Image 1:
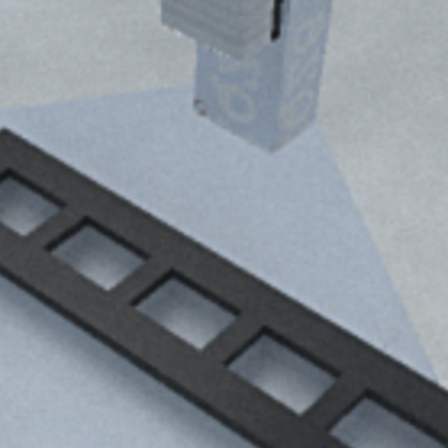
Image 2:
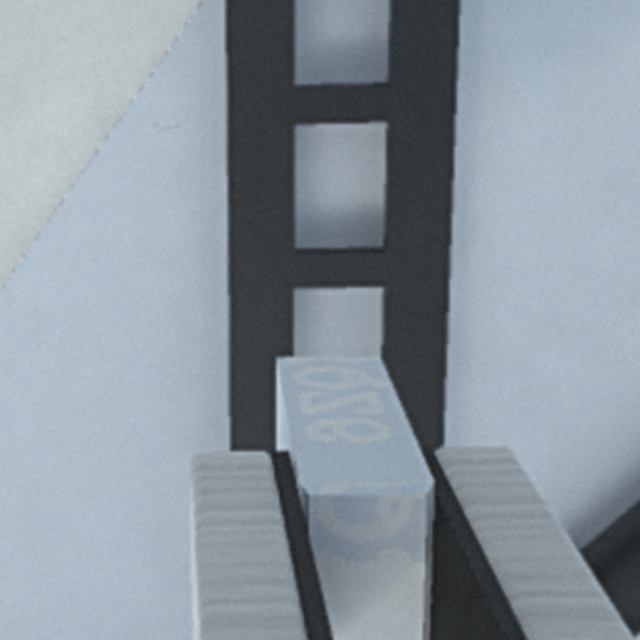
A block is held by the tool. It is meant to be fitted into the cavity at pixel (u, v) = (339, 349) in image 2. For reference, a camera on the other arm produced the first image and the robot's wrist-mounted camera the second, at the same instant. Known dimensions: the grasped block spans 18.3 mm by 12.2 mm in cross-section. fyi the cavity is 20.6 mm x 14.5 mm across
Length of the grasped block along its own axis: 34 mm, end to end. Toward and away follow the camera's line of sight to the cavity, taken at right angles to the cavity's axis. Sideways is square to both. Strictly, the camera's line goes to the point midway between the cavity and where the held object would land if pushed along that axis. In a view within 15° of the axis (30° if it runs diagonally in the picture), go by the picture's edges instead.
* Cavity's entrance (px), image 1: (185, 307)
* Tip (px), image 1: (253, 121)
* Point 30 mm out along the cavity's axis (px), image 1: (185, 198)
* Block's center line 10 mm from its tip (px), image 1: (258, 73)
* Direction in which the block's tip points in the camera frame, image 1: [-0.02, 0.61, 0.79]
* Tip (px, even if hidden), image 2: (326, 426)
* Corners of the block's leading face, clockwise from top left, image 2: (282, 361), (372, 360), (369, 490), (282, 491)
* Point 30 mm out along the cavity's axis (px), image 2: (372, 430)
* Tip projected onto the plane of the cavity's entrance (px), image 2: (286, 299)
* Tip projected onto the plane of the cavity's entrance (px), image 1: (242, 304)
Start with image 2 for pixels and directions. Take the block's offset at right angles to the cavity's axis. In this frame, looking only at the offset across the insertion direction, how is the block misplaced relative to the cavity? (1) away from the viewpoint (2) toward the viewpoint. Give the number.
2
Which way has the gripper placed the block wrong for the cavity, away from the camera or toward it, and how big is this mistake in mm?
Toward the camera, 11 mm.
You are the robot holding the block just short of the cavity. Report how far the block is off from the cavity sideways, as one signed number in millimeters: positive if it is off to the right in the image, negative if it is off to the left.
-5 mm
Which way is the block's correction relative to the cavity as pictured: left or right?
Right
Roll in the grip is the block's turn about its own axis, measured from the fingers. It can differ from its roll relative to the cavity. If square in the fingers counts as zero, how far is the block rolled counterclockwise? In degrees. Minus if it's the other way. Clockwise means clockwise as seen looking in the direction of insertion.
0
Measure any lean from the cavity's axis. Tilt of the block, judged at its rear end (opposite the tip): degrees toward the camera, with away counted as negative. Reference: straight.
2°
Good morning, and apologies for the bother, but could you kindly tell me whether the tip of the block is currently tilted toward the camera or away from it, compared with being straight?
Away
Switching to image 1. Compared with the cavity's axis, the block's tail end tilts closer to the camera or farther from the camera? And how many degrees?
0 degrees
